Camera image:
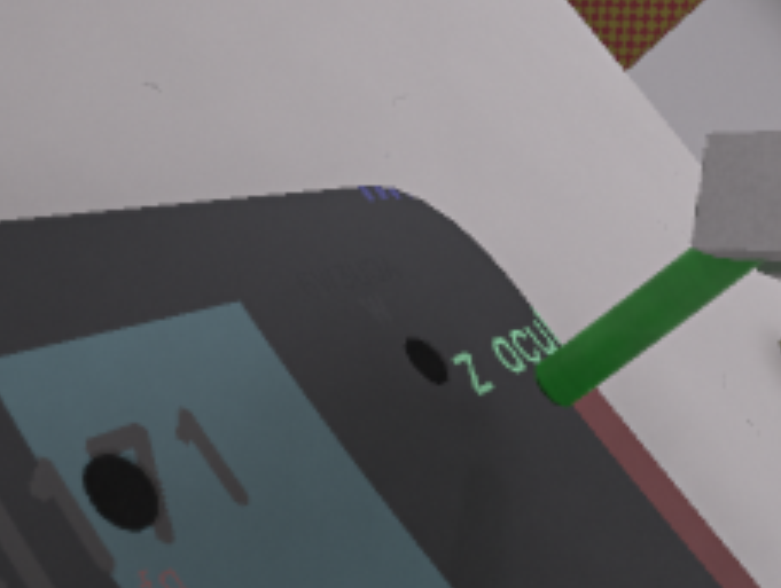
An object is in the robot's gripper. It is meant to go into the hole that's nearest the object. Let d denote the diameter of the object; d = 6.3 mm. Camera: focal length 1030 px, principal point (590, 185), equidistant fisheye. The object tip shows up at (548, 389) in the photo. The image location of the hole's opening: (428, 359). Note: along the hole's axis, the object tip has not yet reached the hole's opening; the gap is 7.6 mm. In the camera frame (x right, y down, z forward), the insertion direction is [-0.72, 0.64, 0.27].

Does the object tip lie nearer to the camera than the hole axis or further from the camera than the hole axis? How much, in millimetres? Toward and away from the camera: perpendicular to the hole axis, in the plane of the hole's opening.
further, 4.0 mm
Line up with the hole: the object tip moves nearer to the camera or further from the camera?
nearer
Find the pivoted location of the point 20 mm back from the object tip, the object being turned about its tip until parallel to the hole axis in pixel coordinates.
(674, 285)
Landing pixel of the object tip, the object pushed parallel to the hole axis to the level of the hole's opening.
(504, 424)
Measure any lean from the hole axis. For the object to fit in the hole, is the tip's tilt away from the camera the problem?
No
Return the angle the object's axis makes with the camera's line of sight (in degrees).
69°
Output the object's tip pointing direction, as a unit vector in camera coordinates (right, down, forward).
[-0.76, 0.61, 0.22]
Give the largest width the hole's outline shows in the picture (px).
57 px
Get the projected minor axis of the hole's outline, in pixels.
27 px
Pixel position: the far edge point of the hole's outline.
(439, 352)
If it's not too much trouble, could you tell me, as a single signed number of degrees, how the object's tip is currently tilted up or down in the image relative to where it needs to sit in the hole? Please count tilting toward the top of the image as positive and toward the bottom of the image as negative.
+3°
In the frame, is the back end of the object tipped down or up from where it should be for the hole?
down
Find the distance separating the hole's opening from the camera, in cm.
12.2 cm
